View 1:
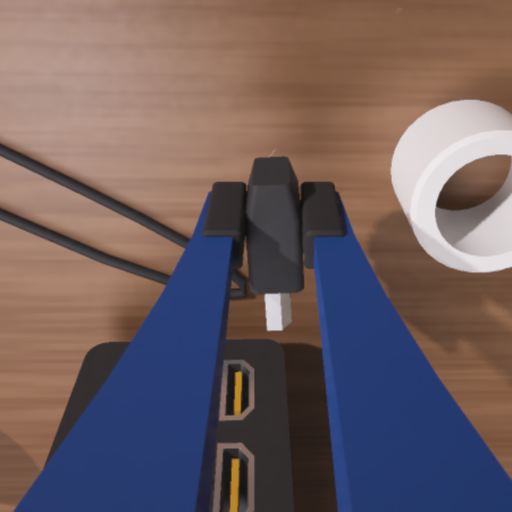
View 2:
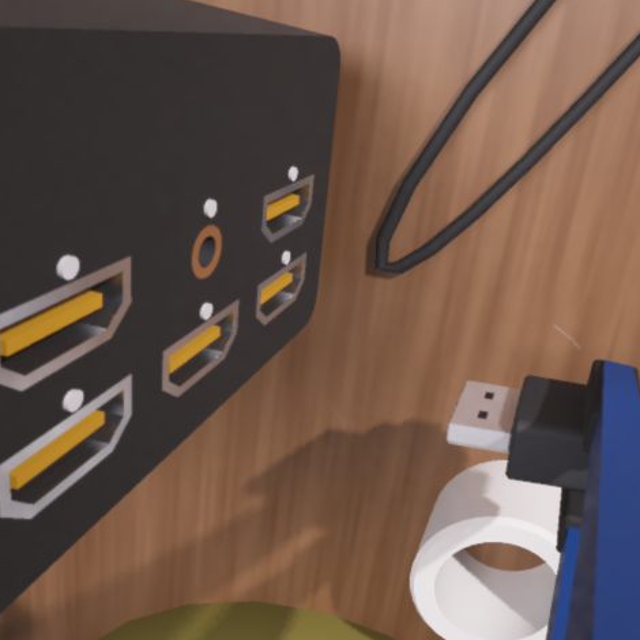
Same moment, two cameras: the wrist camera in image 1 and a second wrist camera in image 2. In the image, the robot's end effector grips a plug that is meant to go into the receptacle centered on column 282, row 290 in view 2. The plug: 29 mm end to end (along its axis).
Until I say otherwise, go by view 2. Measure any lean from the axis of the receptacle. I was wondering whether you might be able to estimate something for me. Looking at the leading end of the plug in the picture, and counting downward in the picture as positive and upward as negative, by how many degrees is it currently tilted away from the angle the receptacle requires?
+3°
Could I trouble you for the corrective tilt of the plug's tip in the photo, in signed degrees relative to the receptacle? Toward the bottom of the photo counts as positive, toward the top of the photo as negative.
-3°
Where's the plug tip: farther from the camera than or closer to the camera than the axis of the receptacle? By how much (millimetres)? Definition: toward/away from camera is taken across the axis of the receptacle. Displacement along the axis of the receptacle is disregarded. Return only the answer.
closer, 4.5 mm
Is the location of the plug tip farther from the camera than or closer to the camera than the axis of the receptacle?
closer
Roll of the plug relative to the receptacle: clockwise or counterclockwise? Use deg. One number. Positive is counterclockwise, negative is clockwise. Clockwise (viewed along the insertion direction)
-2
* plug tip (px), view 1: (279,305)
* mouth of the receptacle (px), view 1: (237,388)
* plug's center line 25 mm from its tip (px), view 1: (272,191)
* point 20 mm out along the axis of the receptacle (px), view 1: (236,316)
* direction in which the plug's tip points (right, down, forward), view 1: [0.05, 0.94, 0.34]
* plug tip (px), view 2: (455,413)
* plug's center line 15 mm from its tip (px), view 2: (554,430)
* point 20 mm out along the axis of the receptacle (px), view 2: (410,318)
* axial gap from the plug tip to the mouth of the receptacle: 30.8 mm
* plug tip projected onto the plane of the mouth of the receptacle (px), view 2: (248,368)
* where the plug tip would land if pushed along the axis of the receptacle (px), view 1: (278,424)
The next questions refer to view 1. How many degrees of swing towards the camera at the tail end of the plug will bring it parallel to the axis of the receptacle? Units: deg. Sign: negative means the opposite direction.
0
